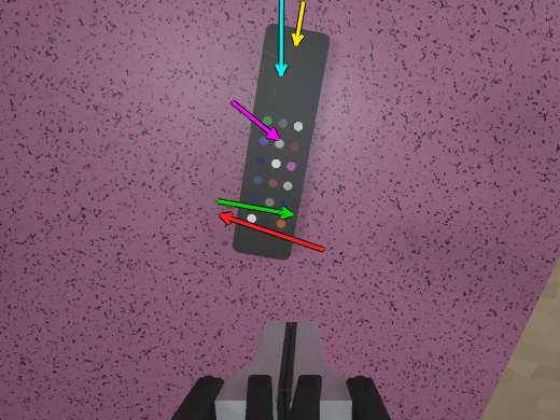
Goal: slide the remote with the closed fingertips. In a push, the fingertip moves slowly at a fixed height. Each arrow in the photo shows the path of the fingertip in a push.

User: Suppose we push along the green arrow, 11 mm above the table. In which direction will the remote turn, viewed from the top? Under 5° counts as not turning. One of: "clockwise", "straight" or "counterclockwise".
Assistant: counterclockwise
